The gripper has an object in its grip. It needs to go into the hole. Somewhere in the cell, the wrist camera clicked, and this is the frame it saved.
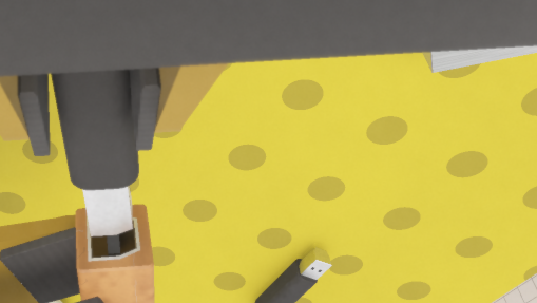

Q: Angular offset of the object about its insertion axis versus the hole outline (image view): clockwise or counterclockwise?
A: clockwise

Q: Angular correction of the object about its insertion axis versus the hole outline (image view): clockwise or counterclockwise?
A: counterclockwise

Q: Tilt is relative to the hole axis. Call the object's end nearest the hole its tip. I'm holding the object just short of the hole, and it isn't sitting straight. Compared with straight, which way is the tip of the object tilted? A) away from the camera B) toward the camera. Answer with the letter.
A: B

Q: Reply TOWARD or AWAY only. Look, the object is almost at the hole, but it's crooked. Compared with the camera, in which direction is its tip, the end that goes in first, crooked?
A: TOWARD

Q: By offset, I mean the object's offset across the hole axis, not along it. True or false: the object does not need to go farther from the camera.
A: True

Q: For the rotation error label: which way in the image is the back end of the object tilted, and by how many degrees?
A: Left, 3°

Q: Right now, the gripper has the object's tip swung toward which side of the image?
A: Right

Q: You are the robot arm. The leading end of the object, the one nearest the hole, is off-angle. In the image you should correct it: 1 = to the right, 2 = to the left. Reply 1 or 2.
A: 2
